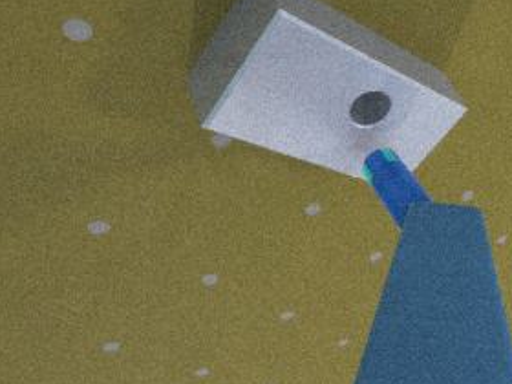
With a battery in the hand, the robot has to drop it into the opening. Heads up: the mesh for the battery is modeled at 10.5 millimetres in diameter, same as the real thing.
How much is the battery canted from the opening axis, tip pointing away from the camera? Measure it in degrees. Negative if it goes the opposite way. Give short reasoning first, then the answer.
If it were straight, the battery would be seen about 49° from end-on
It's seen about 39° from end-on
Its rear end leans 49 - 39 = 10° closer to the camera, so its tip points farther from the camera
=> +10

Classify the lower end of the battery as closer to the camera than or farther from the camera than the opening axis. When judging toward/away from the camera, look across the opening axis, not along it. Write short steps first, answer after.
Tip at (380, 164), opening at (370, 109)
Gap along the axis ≈ 4.6 mm
Pushed straight in, it lands at (374, 153)
Its miss has a component of 40.0 px farther from the camera
Scale that way ≈ 2.71 px/mm
Offset = 40.0 / 2.71 = 14.8 mm
=> farther

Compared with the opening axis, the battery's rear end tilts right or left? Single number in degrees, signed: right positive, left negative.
+5
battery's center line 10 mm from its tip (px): (394, 184)
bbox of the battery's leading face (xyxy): [362, 148, 397, 180]
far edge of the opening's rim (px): (378, 123)
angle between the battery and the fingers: 29°
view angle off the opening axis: 44°
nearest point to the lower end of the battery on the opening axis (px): (377, 121)
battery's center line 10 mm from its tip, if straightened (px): (394, 190)
